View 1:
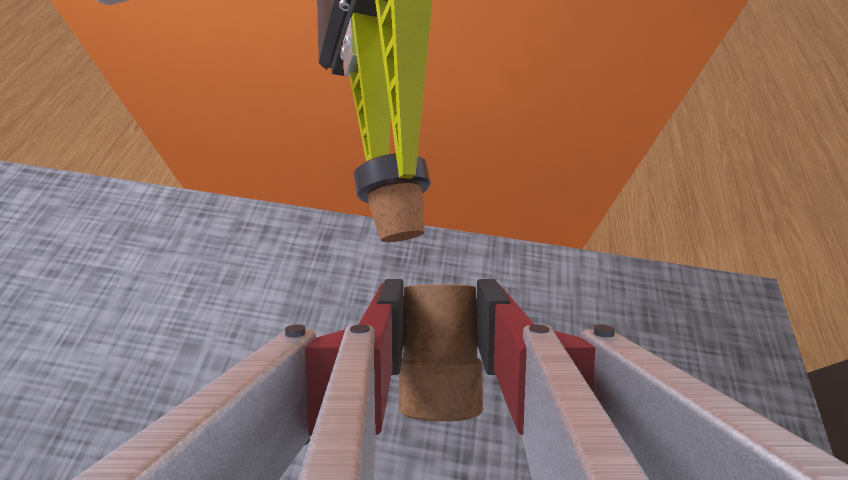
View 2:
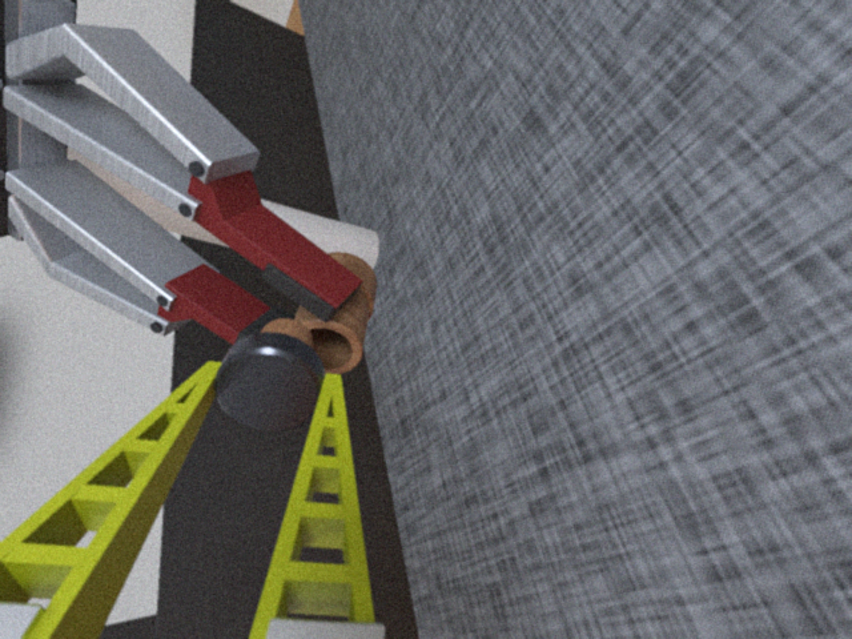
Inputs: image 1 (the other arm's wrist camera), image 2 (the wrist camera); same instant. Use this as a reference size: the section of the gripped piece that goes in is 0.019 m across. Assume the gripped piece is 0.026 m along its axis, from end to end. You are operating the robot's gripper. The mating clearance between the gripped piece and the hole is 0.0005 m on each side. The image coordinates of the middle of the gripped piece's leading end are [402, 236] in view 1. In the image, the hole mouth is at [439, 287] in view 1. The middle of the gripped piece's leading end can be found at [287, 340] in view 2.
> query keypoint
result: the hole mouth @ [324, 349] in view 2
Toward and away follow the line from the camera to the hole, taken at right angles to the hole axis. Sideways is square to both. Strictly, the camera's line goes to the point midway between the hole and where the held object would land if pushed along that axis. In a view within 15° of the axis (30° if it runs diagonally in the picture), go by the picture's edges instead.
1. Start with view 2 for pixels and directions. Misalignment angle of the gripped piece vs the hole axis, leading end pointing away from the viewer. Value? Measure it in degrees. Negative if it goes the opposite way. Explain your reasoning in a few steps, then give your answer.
If it were straight, the gripped piece would be seen about 45° from end-on
It's seen about 34° from end-on
Its back end leans 45 - 34 = 11° toward the viewer, so its leading end points away from the viewer
So: 11
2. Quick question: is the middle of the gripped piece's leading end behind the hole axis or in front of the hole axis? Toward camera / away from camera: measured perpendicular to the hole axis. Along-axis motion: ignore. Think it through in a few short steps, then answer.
View 2: leading end at [287, 340], hole at [324, 349]
View 1: leading end at [402, 236], hole at [439, 287]
Let g be the gap along the axis, d the offset away from view 2's camera, and s the offset to the right in view 2
s ≈ -12.3 mm
In view 2 it looks 0.2 mm out along the axis: 0.7 g + 0.72 d + 0.04 s = 0.2
In view 1 it looks 17.5 mm out along the axis: 1.0 g - 0.01 d - 0.07 s = 17.5
Solving: g = 16.5 mm, d = -15.1 mm
So: in front
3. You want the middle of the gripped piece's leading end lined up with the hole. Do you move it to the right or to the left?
right
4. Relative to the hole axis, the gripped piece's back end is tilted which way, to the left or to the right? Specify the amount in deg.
right, 1 degree
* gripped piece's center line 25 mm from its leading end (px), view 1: [390, 169]
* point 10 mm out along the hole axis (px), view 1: [439, 260]
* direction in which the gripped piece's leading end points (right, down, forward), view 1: [0.19, 0.97, -0.17]
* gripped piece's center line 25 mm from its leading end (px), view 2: [268, 392]
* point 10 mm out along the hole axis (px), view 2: [319, 369]
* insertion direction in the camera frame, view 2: [0.01, -0.63, 0.78]
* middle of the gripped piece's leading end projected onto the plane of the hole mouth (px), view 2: [299, 308]
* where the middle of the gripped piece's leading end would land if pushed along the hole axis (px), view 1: [402, 284]
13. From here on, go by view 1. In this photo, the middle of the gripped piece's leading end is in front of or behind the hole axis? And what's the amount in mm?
in front, 14.2 mm
